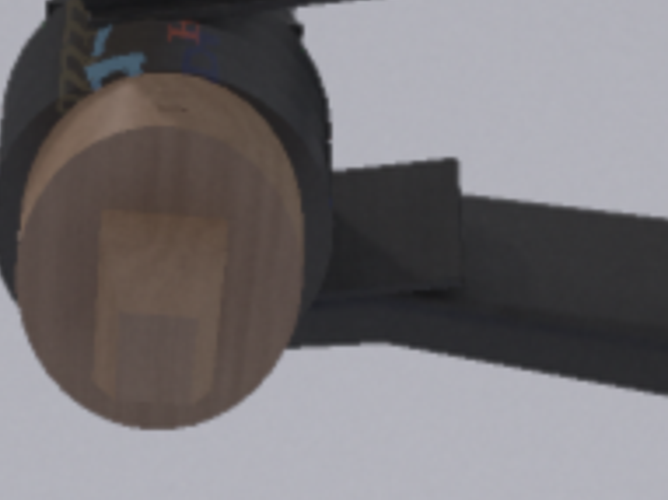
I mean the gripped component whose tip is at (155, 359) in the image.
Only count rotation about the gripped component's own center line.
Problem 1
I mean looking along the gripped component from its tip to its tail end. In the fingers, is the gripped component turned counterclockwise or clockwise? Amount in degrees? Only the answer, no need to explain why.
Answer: 15° clockwise
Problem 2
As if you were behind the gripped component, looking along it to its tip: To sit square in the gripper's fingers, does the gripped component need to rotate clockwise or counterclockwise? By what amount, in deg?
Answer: 15° clockwise
